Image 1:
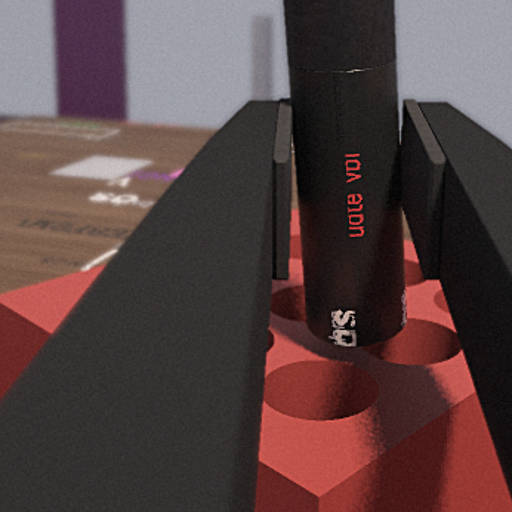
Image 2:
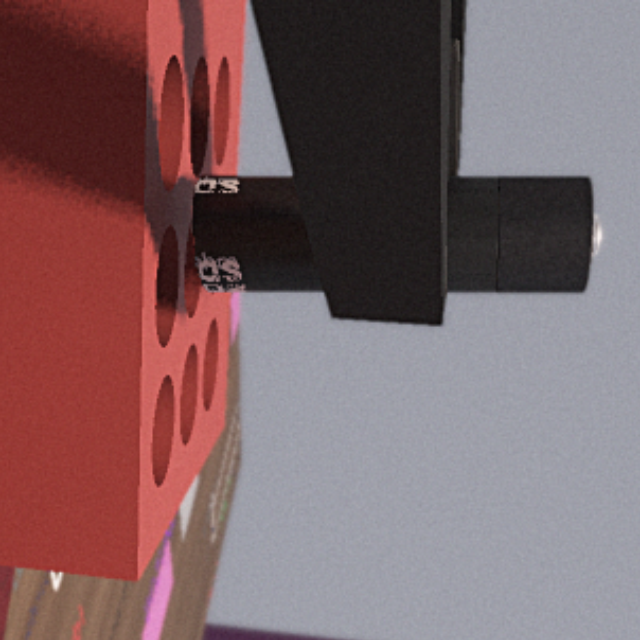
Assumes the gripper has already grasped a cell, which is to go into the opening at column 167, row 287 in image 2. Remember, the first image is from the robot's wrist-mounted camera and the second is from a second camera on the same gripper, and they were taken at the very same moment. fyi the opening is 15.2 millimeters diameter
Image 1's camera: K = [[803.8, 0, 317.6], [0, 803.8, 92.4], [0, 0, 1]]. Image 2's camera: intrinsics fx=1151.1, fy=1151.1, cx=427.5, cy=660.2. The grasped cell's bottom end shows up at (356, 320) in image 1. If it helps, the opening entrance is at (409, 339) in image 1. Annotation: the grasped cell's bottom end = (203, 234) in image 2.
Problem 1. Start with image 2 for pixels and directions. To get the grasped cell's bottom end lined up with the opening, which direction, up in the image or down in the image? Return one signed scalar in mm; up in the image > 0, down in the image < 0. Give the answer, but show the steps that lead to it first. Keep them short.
Tip at (203, 234), opening at (167, 287)
Gap along the axis ≈ 3.5 mm
Pushed straight in, it lands at (176, 231)
Its miss has a component of 57.1 px up in the image
Scale that way ≈ 8.13 px/mm
Offset = 57.1 / 8.13 = 7.0 mm
So: -7.0
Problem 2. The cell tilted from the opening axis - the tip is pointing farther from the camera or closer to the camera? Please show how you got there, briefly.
If it were straight, the cell would be seen about 81° from end-on
It's seen about 78° from end-on
Its tail end leans 81 - 78 = 3° closer to the camera, so its tip points farther from the camera
So: farther
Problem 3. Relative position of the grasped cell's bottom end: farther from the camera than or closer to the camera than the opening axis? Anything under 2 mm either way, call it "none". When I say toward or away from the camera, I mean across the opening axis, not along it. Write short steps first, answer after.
Image 2: tip at (203, 234), opening at (167, 287)
Image 1: tip at (356, 320), opening at (409, 339)
Let g be the gap along the axis, d the offset away from image 2's camera, and s the offset downward in image 2
s ≈ -7.0 mm
In image 2 it looks 4.1 mm out along the axis: 0.98 g + 0.19 d = 4.1
In image 1 it looks -7.6 mm across the axis (right is positive): -0.7 d + 0.72 s = -7.6
Solving: g = 3.5 mm, d = 3.7 mm
So: farther
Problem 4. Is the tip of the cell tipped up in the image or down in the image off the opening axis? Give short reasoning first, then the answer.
Tip at (203, 234)
50 mm back along its center line: (588, 235)
If it were straight, that would be at (580, 287)
The difference has a component of 51.2 px up in the image
At about 8.11 px/mm, that's 51.2 / 8.11 = 6.3 mm
Its tail end leans asin(6.3 / 50) = 7° that way, so its tip points down in the image
So: down
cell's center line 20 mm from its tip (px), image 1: (349, 189)
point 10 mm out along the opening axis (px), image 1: (411, 273)
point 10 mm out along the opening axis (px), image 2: (245, 297)
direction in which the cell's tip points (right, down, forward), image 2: [-1.00, -0.01, 0.02]
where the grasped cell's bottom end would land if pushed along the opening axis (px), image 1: (356, 343)
